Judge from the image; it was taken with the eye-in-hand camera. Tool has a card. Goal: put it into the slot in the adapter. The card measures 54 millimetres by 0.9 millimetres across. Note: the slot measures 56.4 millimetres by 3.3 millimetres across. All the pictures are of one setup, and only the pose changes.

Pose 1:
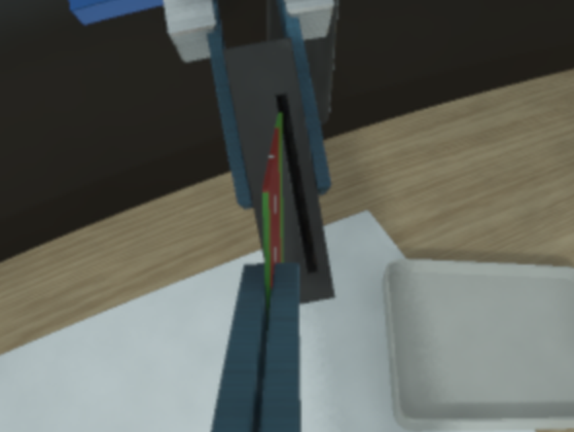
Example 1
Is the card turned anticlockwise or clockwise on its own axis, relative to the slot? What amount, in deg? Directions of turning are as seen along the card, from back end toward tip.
9 deg clockwise

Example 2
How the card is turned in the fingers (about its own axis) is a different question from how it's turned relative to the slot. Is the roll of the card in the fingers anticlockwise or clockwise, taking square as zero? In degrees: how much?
0 deg

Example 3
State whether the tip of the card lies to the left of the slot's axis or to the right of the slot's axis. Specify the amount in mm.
5.4 mm left

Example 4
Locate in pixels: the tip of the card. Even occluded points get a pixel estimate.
(281, 205)

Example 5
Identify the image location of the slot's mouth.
(297, 186)

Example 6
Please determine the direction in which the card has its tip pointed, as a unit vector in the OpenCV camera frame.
[-0.03, -0.44, 0.90]

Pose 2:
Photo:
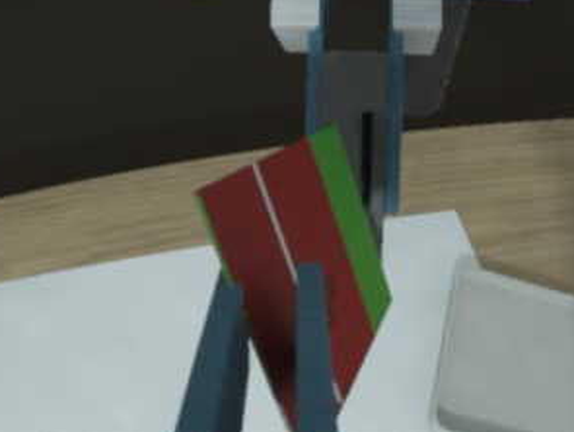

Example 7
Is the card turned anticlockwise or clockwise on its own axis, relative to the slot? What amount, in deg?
20 deg anticlockwise

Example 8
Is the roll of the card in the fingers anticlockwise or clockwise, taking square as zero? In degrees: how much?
20 deg anticlockwise

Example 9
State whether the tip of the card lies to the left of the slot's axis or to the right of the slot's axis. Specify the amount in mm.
0.0 mm

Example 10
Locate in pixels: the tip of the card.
(364, 214)

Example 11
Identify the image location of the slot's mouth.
(365, 204)

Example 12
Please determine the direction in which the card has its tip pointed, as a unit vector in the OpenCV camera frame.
[0.28, -0.40, 0.87]

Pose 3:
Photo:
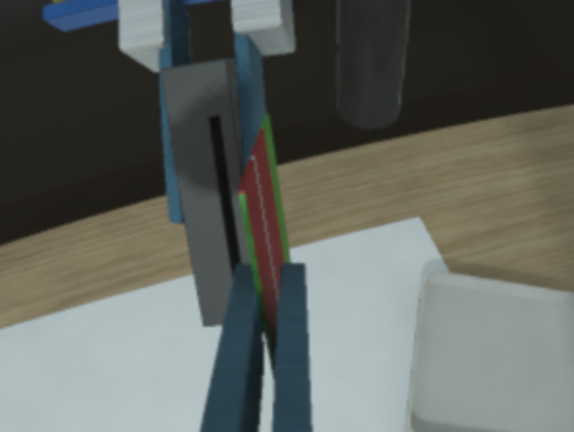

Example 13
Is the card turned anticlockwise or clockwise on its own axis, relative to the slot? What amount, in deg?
1 deg anticlockwise

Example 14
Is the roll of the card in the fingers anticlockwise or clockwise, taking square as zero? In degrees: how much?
8 deg anticlockwise

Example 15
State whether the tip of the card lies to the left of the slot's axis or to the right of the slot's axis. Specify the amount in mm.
17.0 mm right

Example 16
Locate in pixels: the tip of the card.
(281, 205)

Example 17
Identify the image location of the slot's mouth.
(227, 209)

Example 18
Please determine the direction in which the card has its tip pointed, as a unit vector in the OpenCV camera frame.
[-0.03, -0.44, 0.90]

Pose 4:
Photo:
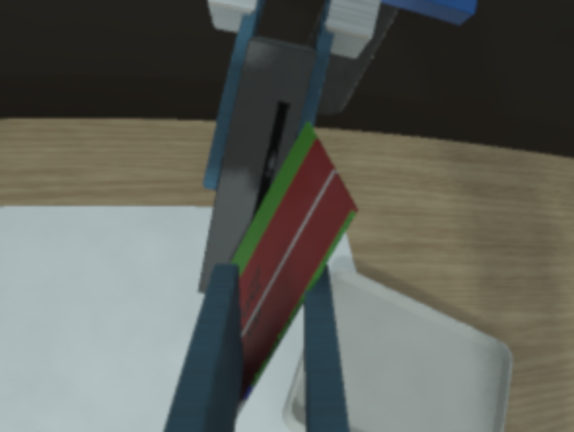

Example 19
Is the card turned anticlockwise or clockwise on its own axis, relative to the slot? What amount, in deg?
15 deg clockwise

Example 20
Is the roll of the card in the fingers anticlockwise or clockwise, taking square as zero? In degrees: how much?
29 deg clockwise

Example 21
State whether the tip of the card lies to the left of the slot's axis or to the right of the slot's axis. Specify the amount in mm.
0.5 mm right

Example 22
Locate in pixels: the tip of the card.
(263, 203)

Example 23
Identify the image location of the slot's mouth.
(263, 191)

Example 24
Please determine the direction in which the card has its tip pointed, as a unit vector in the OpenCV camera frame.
[-0.09, -0.45, 0.89]

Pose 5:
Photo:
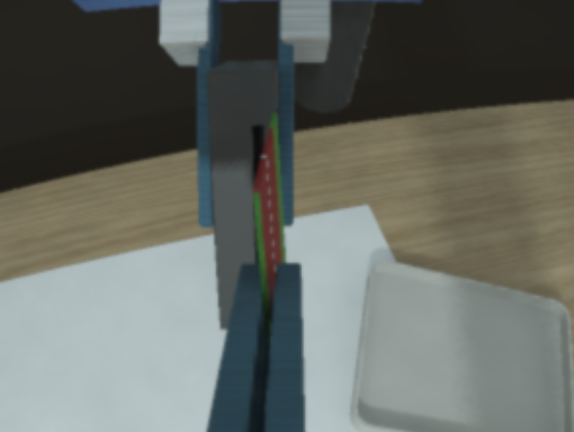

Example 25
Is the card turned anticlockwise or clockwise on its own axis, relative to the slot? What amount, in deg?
3 deg anticlockwise

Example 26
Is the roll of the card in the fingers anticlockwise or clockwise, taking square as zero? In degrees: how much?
3 deg anticlockwise

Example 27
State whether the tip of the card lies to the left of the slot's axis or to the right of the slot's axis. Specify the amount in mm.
5.7 mm right

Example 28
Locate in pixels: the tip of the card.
(281, 205)

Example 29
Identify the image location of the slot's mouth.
(259, 217)

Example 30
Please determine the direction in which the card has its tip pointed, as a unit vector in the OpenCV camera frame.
[-0.03, -0.44, 0.90]

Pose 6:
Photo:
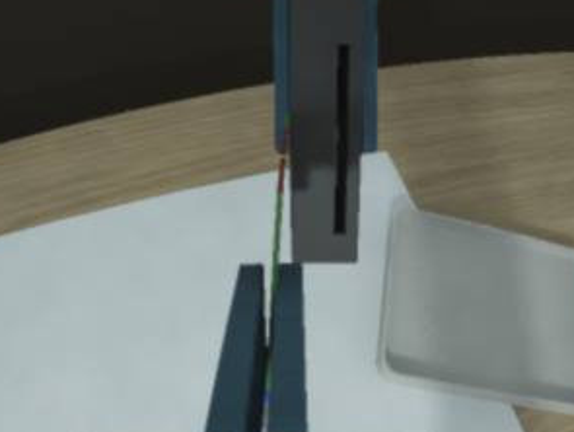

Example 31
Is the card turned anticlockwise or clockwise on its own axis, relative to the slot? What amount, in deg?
4 deg clockwise

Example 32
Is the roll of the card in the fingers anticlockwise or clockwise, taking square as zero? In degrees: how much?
4 deg clockwise

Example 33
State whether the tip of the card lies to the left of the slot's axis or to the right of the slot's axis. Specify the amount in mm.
19.6 mm left

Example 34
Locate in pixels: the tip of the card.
(281, 205)

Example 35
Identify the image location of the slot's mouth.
(341, 143)

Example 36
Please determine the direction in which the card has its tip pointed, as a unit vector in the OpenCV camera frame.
[-0.03, -0.44, 0.90]

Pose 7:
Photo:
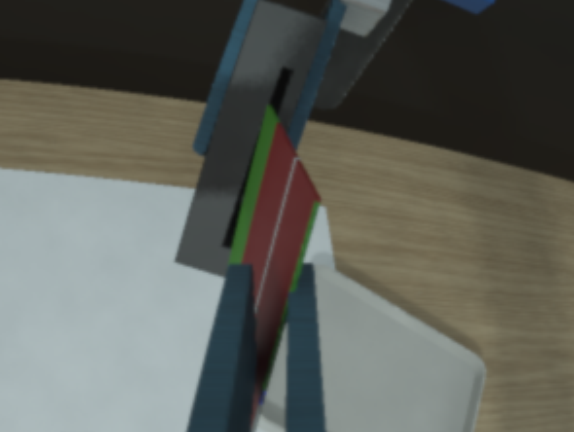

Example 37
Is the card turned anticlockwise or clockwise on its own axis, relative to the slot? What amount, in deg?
4 deg anticlockwise

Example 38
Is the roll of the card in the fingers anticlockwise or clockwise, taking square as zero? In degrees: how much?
15 deg clockwise

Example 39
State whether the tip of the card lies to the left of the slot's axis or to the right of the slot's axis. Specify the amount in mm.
2.9 mm left

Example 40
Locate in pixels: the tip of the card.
(246, 195)

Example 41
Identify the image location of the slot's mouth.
(255, 160)

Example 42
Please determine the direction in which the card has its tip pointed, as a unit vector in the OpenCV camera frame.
[-0.15, -0.48, 0.86]

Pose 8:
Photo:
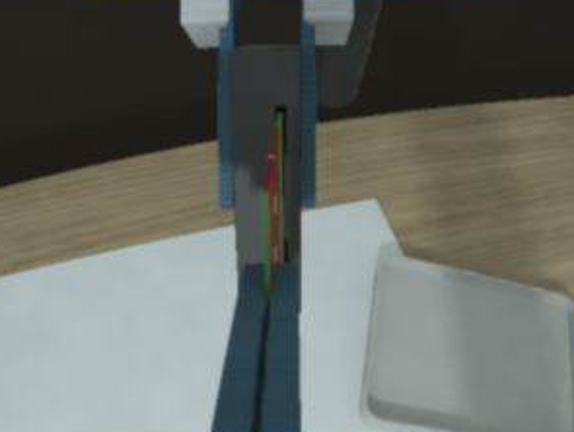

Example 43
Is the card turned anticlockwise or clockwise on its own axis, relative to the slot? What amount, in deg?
0 deg

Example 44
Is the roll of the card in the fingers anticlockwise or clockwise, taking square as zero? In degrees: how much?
0 deg

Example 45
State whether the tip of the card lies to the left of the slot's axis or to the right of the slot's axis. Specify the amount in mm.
0.0 mm

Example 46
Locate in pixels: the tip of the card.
(281, 205)

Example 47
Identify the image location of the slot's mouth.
(281, 199)

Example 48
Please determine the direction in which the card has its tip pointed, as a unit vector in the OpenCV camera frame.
[-0.03, -0.44, 0.90]
